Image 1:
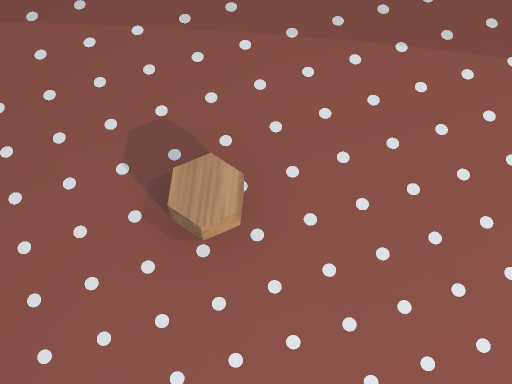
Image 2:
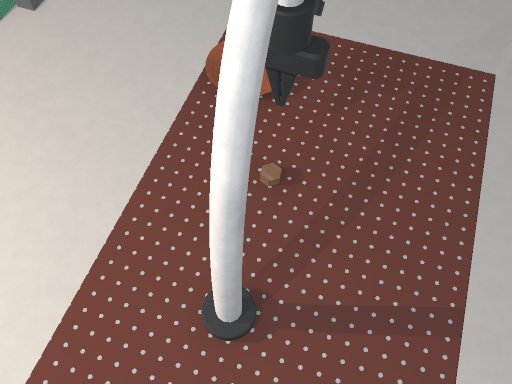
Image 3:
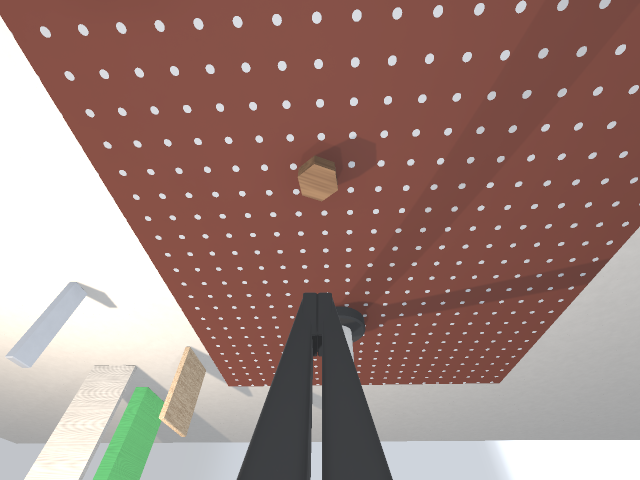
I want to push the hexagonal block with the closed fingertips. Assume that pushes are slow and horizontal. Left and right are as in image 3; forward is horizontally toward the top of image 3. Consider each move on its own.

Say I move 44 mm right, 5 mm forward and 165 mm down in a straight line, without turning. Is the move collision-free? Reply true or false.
true

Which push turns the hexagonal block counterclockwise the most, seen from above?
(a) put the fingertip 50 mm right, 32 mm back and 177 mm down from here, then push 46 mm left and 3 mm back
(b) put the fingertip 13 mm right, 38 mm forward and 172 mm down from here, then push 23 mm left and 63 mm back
(b)

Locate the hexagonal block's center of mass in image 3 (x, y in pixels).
(318, 178)

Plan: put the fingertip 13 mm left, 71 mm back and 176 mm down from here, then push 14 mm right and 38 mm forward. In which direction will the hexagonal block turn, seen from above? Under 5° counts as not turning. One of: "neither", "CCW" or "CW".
CCW

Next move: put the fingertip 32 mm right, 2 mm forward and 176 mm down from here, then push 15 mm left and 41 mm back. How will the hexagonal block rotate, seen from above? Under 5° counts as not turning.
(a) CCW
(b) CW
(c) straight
b
